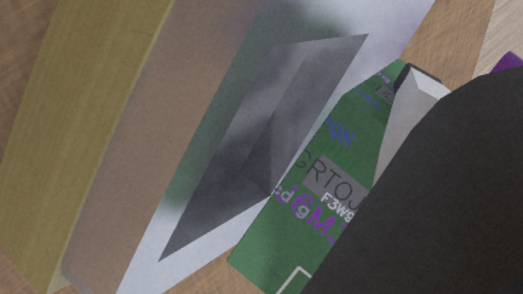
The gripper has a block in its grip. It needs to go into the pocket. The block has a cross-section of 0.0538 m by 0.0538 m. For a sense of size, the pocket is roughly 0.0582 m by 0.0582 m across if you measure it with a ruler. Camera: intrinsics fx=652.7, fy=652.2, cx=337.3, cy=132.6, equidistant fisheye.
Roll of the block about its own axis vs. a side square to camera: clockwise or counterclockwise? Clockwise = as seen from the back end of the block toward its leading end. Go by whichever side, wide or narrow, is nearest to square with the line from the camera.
Counterclockwise
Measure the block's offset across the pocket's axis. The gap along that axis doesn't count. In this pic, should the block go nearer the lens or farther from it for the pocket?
Nearer
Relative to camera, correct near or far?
Near
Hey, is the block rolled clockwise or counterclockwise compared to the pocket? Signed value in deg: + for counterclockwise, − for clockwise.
1
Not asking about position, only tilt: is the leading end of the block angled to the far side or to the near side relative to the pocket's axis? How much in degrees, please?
Near side, 6°
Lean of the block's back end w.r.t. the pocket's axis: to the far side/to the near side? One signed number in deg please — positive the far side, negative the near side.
6
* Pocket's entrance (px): (271, 138)
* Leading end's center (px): (318, 151)
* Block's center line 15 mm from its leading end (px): (362, 186)
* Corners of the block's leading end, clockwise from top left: (343, 93), (398, 57), (301, 190), (225, 260)
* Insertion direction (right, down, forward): [-0.79, -0.58, 0.19]
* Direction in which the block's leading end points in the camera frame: [-0.78, -0.62, 0.09]
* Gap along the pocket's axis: 8 mm
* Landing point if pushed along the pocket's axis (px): (294, 133)
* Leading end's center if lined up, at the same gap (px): (297, 158)
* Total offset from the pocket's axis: 16 mm
